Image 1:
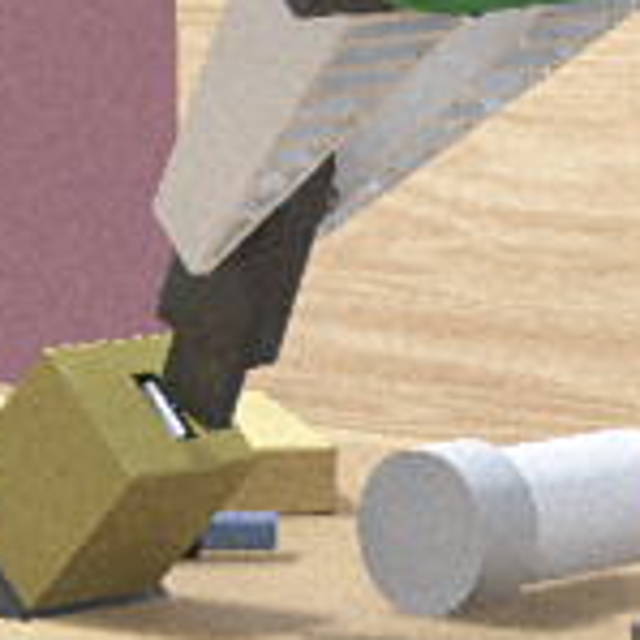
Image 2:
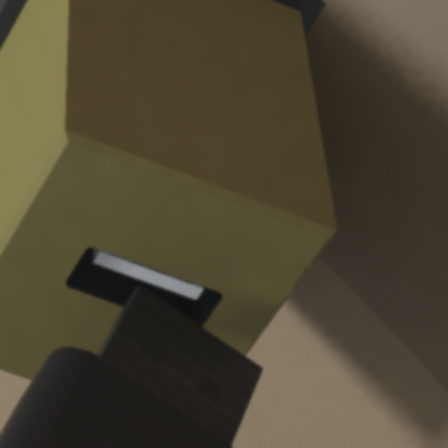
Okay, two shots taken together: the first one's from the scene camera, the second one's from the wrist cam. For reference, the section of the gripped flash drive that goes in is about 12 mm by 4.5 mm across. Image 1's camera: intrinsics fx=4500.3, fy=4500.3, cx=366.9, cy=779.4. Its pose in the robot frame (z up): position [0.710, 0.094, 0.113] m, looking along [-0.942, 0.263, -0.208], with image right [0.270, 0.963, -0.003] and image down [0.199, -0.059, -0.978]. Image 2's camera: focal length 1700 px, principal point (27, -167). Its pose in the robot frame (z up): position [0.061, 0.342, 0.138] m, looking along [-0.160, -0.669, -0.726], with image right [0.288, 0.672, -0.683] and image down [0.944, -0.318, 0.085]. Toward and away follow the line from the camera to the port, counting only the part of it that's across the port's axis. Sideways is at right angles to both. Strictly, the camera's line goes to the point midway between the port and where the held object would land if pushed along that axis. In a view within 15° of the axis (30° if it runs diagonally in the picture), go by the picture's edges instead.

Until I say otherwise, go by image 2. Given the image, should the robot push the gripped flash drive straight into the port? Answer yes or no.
No. Tilt the gripped flash drive's back end 19.8° to the right and 6.9° further from the camera, pivoting on its tip. Shift the gripped flash drive 3.6 mm to the left and 2.0 mm nearer to the camera. Then push it straight in.
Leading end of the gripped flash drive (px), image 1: (192, 411)
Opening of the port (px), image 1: (164, 406)
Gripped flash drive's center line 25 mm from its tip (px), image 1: (238, 259)
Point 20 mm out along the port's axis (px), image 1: (236, 316)
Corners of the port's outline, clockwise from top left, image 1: (130, 374), (154, 371), (199, 437), (174, 441)
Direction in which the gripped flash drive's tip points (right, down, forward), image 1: [-0.28, 0.82, 0.50]
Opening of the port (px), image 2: (144, 289)
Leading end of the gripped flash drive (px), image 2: (190, 340)
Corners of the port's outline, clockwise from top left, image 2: (88, 244), (225, 294), (197, 333), (62, 285)
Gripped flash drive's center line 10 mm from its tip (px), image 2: (150, 423)
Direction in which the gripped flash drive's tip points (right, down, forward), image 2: [0.38, -0.38, 0.84]
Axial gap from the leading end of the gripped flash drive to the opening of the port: 3.9 mm
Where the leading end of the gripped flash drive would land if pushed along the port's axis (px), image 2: (188, 306)
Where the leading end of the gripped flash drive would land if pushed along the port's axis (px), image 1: (179, 428)
